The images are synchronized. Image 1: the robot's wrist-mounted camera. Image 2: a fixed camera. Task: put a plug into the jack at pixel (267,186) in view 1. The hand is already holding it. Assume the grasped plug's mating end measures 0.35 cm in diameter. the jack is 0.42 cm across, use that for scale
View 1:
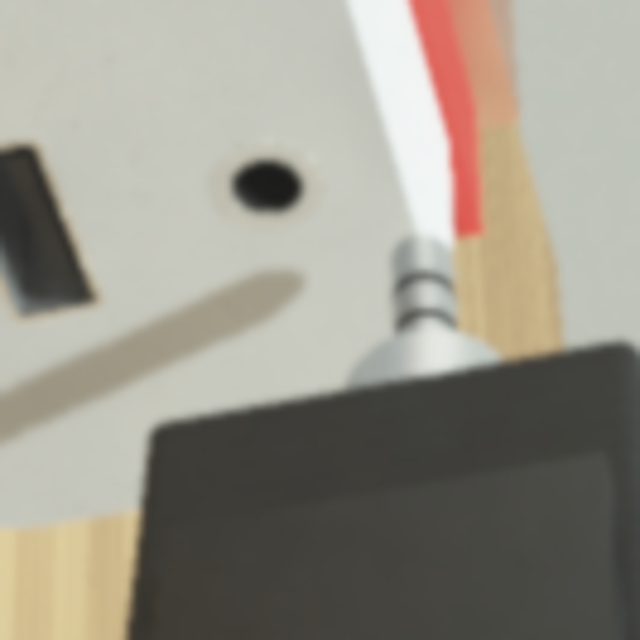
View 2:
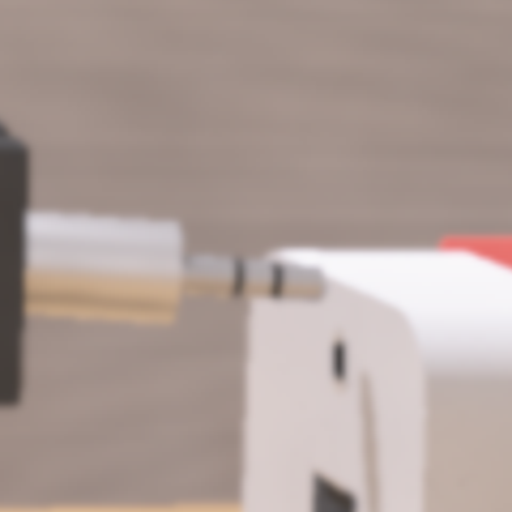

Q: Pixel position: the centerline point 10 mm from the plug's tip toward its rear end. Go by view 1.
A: (427, 358)

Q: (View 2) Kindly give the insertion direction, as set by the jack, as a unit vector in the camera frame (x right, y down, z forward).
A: [1.00, 0.02, 0.09]

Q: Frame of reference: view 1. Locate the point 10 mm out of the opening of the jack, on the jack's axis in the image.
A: (264, 306)

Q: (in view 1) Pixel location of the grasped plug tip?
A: (421, 254)

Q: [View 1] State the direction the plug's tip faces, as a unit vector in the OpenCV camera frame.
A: [-0.04, -0.61, 0.79]

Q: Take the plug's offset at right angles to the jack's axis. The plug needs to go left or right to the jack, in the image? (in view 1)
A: Left

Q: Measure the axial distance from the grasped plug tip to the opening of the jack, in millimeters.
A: 3

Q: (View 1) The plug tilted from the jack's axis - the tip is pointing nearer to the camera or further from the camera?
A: further

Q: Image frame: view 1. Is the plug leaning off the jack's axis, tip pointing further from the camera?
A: yes

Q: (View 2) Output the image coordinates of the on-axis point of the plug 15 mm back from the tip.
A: (162, 272)

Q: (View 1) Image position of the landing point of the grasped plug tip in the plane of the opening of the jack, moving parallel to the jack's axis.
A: (420, 218)

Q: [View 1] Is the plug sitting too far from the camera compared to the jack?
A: Yes

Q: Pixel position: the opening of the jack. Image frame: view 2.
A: (339, 360)

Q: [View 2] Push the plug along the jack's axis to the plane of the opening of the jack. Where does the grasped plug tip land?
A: (358, 284)

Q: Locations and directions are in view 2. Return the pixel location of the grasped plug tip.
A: (325, 284)

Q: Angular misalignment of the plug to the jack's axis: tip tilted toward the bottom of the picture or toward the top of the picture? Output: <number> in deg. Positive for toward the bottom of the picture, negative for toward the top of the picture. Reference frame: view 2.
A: 4

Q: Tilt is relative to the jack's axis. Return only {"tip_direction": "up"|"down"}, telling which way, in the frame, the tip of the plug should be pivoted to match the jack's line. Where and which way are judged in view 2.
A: {"tip_direction": "up"}

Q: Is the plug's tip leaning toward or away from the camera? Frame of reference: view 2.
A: It's leaning toward the camera.
